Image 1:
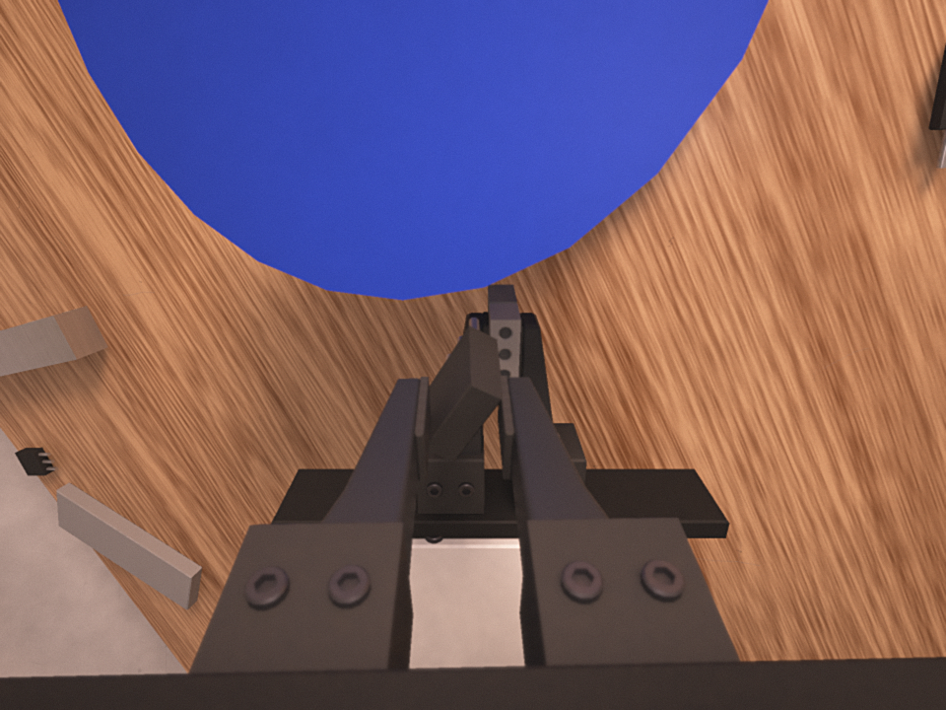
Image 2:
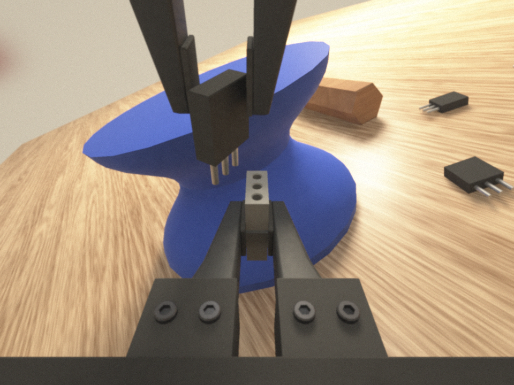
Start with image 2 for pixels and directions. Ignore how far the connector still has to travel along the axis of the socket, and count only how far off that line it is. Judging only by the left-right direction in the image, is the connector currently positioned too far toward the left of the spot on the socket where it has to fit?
Yes

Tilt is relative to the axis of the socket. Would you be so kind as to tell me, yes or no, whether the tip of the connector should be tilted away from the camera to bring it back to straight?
No

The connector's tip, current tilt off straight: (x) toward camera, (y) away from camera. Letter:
y

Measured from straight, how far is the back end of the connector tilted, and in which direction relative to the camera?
6°, toward the camera

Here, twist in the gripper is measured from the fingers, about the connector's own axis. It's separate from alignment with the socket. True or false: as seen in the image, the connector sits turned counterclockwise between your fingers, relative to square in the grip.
False

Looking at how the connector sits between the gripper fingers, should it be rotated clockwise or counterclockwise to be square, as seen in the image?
Counterclockwise

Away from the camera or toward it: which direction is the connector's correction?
Toward the camera.

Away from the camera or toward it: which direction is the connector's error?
Away from the camera.

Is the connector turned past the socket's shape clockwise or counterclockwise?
clockwise

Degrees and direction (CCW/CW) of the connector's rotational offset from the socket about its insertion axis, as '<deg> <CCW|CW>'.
30 CW
